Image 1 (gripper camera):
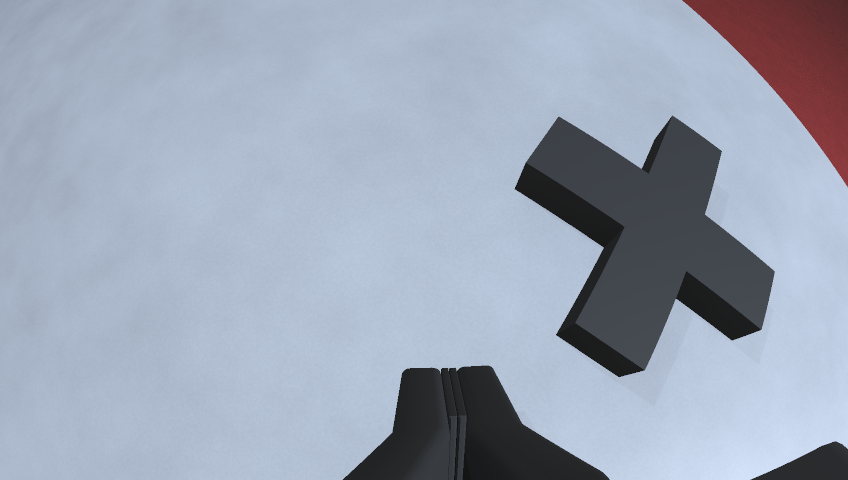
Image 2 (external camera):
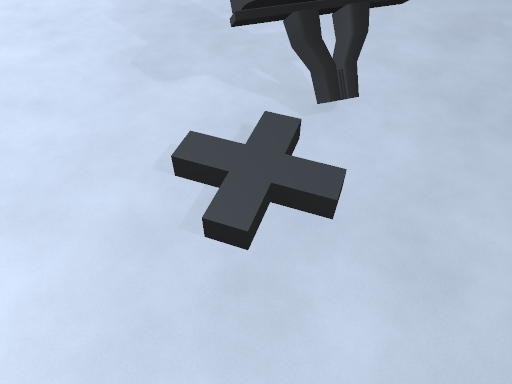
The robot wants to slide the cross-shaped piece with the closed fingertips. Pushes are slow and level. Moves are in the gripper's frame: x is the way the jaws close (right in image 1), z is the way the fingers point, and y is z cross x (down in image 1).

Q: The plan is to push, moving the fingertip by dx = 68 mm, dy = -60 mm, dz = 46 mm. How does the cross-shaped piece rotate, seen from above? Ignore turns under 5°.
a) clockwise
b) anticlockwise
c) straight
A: a
